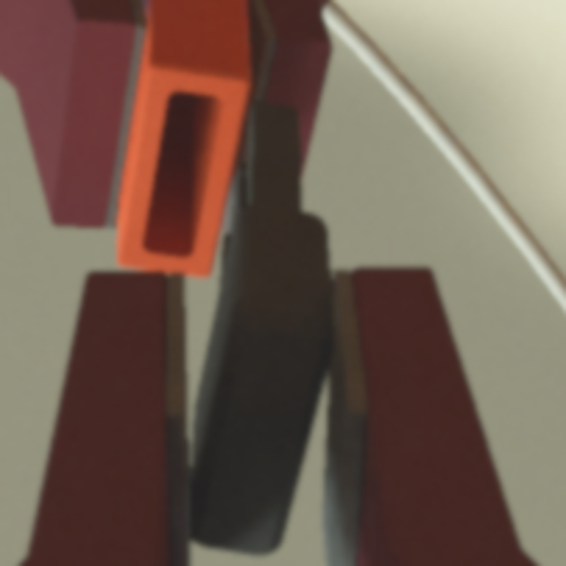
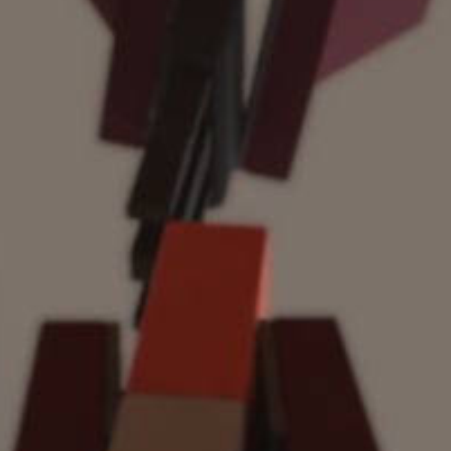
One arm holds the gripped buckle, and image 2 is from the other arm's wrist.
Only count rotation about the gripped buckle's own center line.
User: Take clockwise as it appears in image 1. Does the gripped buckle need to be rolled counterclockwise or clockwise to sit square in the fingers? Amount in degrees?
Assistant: 11° counterclockwise
